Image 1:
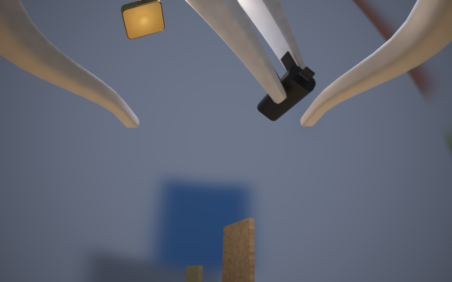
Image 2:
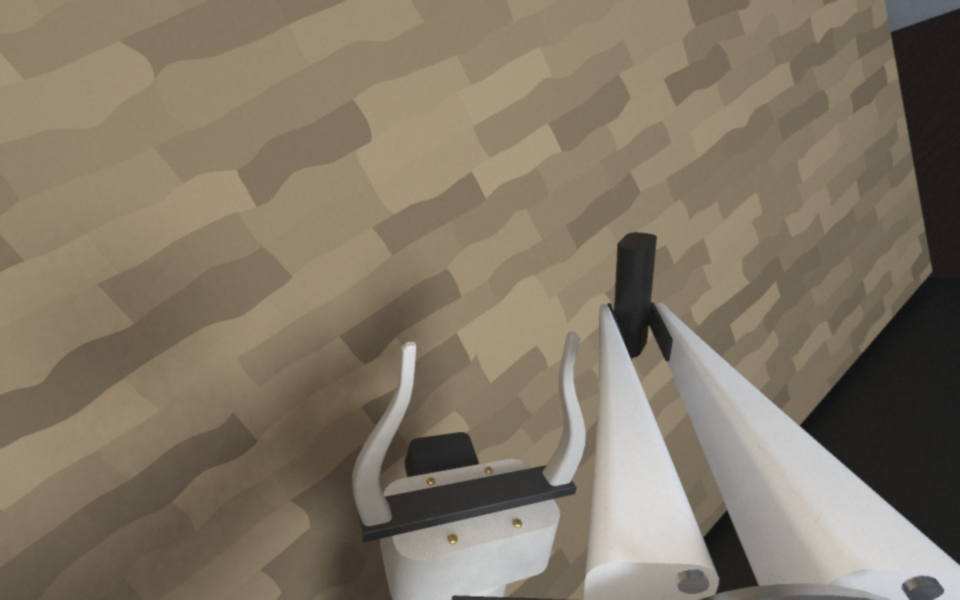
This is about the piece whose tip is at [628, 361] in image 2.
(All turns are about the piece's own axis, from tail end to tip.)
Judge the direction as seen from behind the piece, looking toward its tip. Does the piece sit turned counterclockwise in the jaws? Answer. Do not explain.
no
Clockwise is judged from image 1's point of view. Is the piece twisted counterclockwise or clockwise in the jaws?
counterclockwise
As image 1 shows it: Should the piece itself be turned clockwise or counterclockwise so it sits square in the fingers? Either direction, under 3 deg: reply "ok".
clockwise
